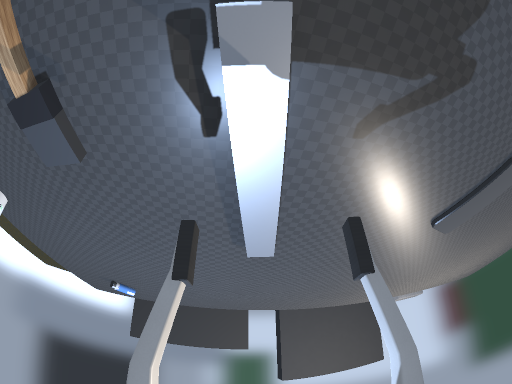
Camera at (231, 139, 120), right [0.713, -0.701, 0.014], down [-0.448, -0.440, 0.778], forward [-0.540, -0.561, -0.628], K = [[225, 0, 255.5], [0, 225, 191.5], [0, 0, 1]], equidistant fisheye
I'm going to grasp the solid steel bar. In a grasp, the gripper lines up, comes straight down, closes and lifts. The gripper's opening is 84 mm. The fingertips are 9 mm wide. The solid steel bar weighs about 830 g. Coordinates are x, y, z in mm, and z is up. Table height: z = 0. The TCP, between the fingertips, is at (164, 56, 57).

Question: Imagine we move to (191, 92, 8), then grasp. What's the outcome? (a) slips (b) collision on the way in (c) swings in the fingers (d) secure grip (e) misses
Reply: c

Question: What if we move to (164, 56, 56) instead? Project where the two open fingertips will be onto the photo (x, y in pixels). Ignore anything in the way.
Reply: (197, 223) and (344, 220)

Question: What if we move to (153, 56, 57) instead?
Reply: (187, 232) and (328, 230)

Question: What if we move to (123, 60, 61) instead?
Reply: (160, 249) and (286, 250)

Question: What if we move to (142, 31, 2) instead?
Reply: (217, 188) and (318, 187)

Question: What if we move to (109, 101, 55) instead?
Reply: (103, 224) and (221, 228)

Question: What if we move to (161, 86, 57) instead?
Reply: (149, 205) and (314, 203)
